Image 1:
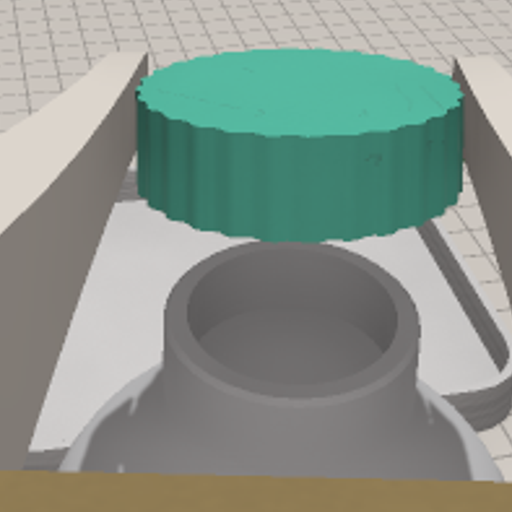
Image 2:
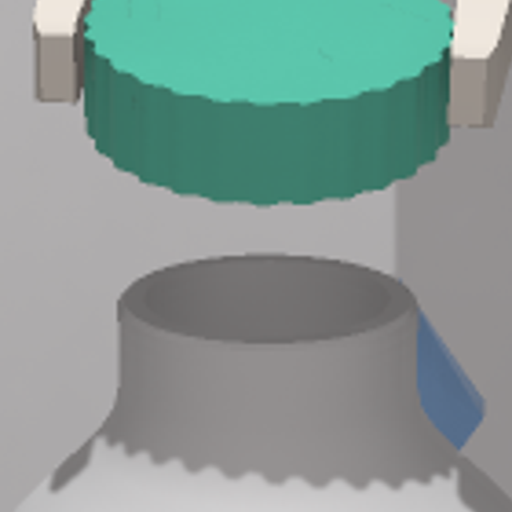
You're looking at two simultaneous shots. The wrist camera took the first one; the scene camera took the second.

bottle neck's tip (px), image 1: (292, 311)
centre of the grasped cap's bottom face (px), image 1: (298, 179)
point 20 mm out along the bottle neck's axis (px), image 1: (298, 187)
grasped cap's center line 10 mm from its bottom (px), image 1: (299, 107)
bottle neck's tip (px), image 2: (267, 296)
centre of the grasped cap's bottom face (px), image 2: (267, 119)
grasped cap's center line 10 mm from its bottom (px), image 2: (268, 43)
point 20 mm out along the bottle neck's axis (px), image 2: (266, 137)
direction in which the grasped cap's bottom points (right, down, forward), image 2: [0.02, 0.89, 0.46]
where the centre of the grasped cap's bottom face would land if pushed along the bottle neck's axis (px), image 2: (267, 293)
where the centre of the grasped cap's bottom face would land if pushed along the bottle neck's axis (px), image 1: (292, 316)

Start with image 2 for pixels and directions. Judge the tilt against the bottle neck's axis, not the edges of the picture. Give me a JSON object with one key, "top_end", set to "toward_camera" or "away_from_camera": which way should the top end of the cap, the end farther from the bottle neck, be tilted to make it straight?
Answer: {"top_end": "away_from_camera"}

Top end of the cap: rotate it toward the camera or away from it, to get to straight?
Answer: Away

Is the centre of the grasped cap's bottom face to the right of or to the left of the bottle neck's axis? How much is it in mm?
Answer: right, 0.1 mm
